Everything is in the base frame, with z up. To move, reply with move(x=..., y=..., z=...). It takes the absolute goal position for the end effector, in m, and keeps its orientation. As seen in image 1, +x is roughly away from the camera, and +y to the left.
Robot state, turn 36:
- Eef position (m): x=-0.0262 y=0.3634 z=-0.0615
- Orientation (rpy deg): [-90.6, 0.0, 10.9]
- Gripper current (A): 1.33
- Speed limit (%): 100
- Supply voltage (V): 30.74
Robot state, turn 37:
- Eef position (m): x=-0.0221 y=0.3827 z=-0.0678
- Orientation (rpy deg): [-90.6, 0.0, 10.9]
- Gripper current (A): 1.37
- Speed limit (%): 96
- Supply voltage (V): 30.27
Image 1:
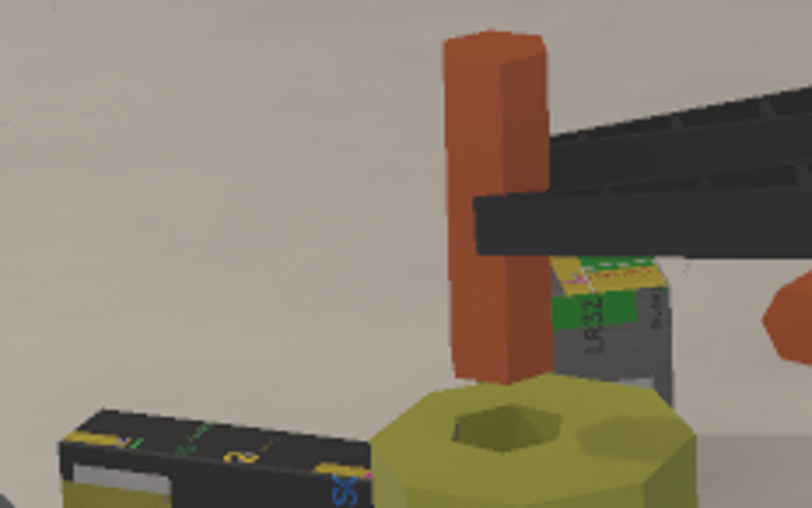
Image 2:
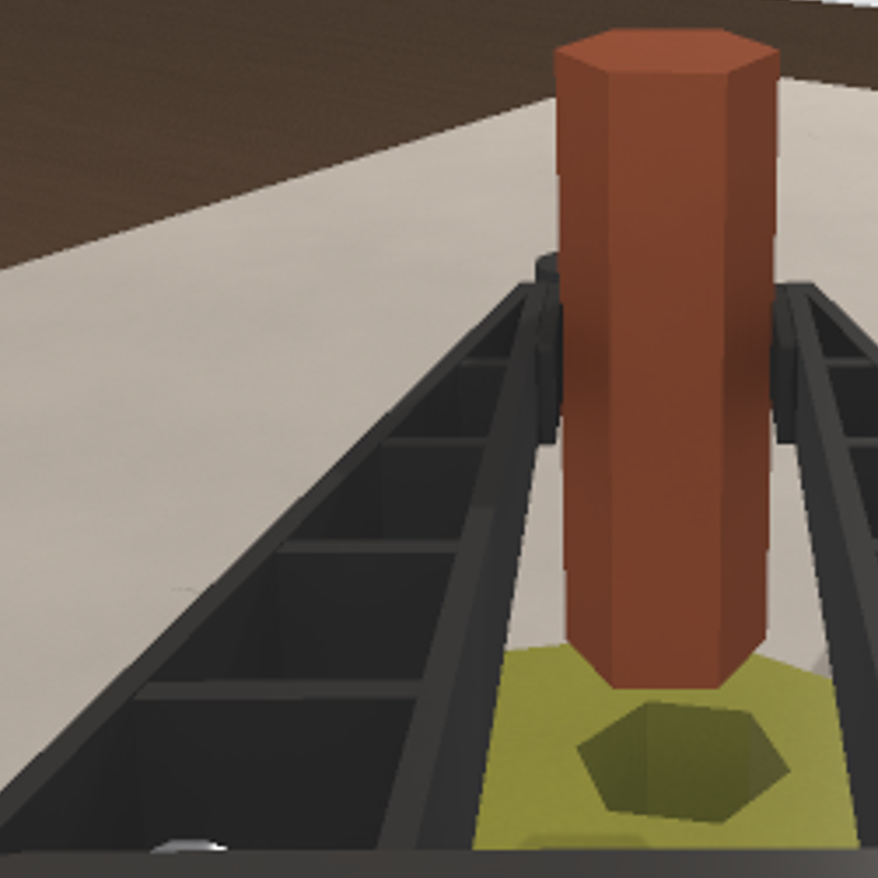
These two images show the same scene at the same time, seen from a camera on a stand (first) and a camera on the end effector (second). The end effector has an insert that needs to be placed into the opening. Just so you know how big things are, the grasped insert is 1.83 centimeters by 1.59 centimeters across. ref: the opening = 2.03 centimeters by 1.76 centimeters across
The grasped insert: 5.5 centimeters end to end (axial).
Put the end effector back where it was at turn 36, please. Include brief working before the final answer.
Now at x=-0.0221 y=0.3827 z=-0.0678
Move by x=-0.0041 y=-0.0193 z=0.0063
x: -0.0221 - 0.0041 = -0.0262
y: 0.3827 - 0.0193 = 0.3634
z: -0.0678 + 0.0063 = -0.0615
So: move(x=-0.0262, y=0.3634, z=-0.0615)
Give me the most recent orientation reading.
[-90.6, 0.0, 10.9]
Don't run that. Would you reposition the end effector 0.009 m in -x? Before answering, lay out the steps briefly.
Now at x=-0.0221 y=0.3827 z=-0.0678
Move by x=-0.0090 y=0.0000 z=0.0000
x: -0.0221 - 0.0090 = -0.0311
y: 0.3827 + 0.0000 = 0.3827
z: -0.0678 + 0.0000 = -0.0678
So: move(x=-0.0311, y=0.3827, z=-0.0678)
